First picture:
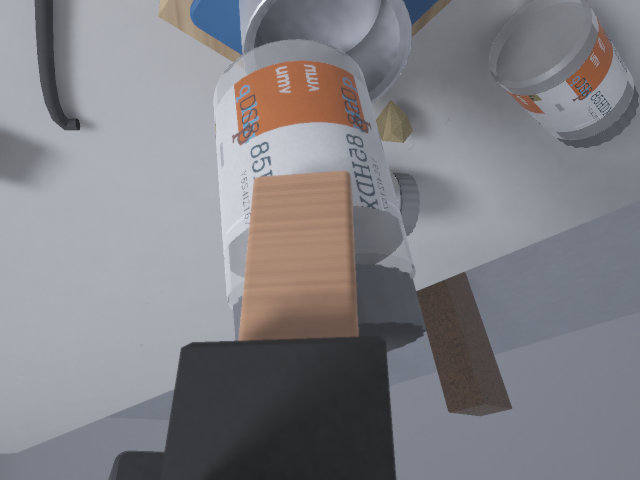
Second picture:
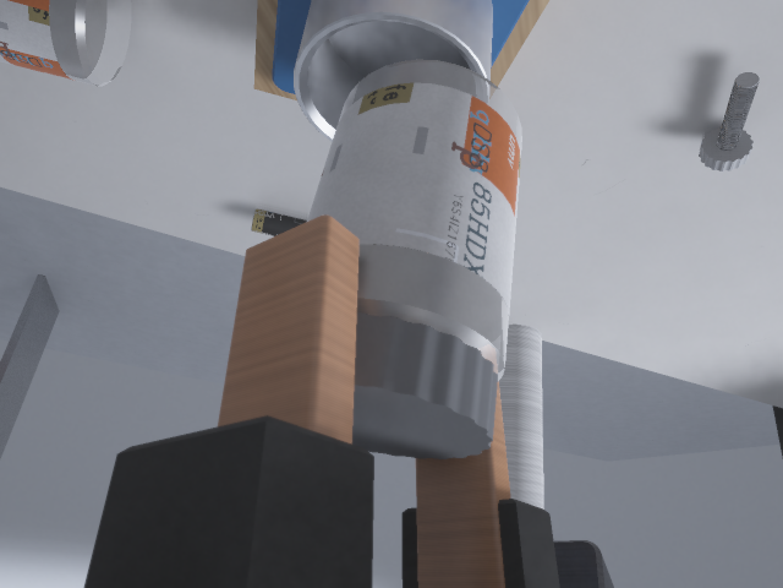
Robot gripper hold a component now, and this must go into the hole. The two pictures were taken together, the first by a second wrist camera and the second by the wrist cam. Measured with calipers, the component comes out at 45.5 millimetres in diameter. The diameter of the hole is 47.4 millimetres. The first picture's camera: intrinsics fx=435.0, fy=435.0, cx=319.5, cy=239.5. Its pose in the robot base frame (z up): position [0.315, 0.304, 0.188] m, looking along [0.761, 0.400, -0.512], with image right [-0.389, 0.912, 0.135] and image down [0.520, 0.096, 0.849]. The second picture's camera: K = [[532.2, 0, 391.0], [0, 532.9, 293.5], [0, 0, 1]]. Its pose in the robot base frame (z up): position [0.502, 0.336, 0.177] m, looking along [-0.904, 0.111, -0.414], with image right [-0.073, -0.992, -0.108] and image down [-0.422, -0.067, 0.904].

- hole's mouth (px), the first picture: (328, 56)
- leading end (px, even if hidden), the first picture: (290, 98)
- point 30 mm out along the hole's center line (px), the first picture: (343, 123)
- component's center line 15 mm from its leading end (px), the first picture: (297, 138)
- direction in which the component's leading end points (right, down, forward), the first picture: [-0.15, -0.90, 0.42]
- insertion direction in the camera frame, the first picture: [-0.13, -0.85, 0.51]
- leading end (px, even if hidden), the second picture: (430, 133)
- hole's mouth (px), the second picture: (390, 100)
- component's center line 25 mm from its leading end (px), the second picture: (415, 210)
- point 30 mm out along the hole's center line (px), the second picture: (377, 189)
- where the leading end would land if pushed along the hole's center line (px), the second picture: (435, 84)
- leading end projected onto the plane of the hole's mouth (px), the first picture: (285, 62)
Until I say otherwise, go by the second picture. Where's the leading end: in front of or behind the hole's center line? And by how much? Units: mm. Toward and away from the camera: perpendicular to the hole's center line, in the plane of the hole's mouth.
7.8 mm in front
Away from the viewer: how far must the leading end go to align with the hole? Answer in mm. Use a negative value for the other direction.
7.8
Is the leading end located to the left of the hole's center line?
no
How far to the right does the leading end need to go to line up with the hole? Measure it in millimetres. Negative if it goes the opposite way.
-11.6
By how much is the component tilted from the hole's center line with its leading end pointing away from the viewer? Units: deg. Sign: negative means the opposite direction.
5
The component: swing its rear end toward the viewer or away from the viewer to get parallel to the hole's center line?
away
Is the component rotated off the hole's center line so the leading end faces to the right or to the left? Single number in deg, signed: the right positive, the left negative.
4
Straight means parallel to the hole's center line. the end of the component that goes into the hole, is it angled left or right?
right
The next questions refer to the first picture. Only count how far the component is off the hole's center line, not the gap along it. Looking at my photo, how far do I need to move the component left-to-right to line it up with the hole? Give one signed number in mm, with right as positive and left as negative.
+14.0 mm
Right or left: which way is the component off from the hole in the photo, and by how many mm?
Left, 14.0 mm
